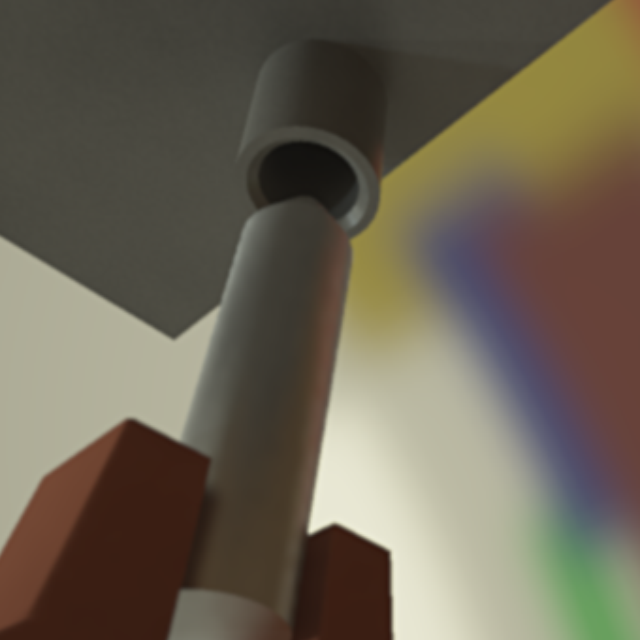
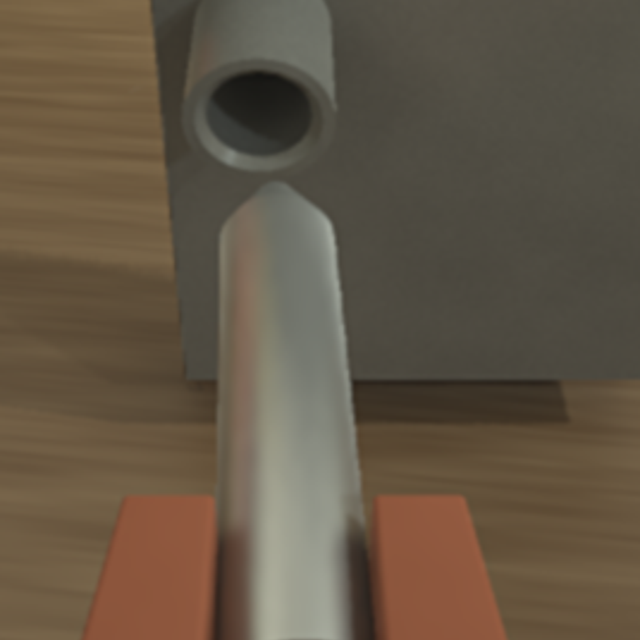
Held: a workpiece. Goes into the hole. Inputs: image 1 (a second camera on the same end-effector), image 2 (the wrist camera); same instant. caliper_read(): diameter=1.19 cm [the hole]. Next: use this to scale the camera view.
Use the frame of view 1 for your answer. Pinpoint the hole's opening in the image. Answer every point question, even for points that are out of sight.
(308, 190)
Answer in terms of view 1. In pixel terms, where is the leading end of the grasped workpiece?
(306, 210)
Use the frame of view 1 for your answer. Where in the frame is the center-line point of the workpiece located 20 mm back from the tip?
(277, 338)
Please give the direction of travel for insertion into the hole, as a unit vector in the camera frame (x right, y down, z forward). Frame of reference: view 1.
[-0.04, -0.79, 0.61]
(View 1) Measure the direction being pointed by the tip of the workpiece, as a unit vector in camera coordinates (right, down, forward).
[-0.01, -0.77, 0.64]
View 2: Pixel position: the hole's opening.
(258, 121)
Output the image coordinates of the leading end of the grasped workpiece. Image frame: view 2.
(275, 194)
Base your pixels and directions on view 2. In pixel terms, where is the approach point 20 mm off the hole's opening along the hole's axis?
(253, 250)
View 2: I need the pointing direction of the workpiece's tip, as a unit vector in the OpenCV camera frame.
[-0.04, -0.59, 0.81]
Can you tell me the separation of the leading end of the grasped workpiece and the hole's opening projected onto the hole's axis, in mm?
8 mm
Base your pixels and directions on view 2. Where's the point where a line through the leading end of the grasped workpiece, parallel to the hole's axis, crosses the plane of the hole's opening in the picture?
(276, 144)
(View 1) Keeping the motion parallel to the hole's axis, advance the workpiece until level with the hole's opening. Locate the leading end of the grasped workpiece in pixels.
(314, 164)
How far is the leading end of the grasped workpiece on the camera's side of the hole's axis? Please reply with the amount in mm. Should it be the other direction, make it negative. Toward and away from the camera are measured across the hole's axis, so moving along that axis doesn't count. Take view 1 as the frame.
+4
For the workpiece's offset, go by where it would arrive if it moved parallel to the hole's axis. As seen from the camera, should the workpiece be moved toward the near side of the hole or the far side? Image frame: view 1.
far
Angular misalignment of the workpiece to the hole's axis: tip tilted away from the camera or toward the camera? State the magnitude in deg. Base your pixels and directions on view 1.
away, 1 degree
